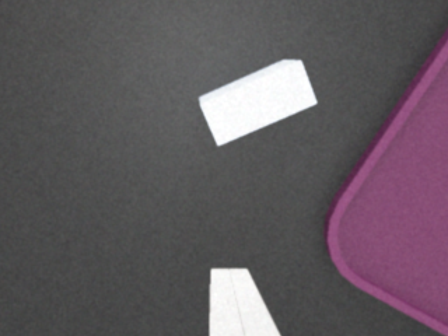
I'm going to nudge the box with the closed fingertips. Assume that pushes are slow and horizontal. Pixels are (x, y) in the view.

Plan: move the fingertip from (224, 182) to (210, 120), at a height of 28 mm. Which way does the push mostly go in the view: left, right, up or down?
up

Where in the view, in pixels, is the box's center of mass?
(253, 100)

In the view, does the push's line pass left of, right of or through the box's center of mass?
Left of it

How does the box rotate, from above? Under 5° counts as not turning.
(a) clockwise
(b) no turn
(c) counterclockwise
a
